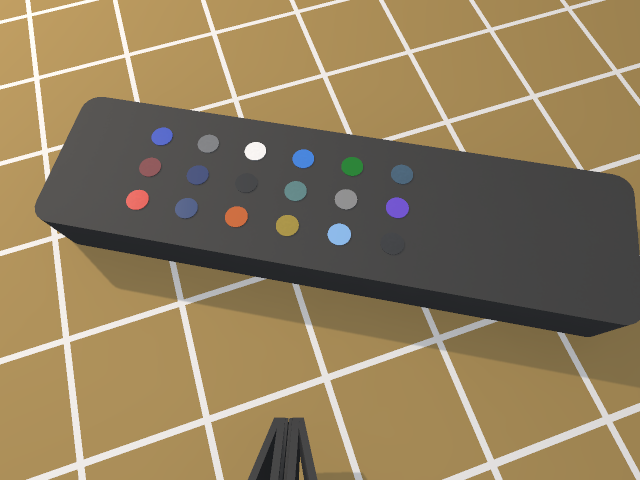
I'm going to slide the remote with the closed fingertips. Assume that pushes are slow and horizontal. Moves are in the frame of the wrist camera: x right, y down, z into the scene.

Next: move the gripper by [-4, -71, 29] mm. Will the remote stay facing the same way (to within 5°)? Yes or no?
No
